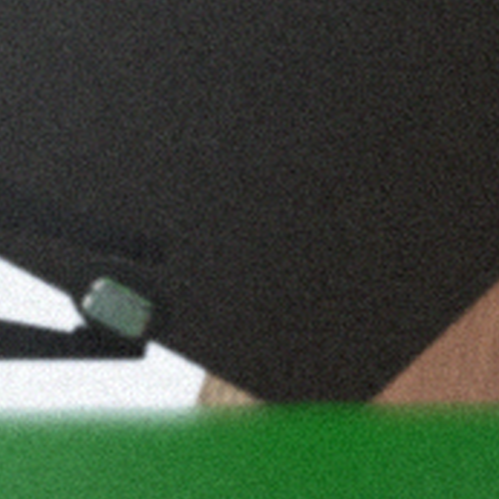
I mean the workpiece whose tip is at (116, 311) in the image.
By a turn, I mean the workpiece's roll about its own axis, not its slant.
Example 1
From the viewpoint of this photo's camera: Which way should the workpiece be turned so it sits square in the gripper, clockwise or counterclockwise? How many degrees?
19 degrees counterclockwise
